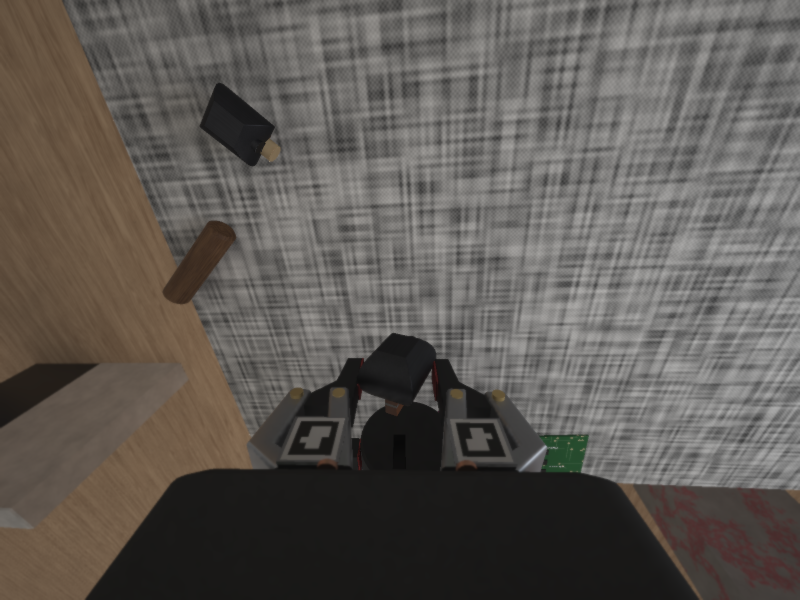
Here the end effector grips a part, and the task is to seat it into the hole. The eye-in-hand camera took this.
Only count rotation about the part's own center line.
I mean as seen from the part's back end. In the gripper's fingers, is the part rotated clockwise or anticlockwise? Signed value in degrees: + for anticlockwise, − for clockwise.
-24.2
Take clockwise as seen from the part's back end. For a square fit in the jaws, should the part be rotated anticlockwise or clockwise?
Anticlockwise
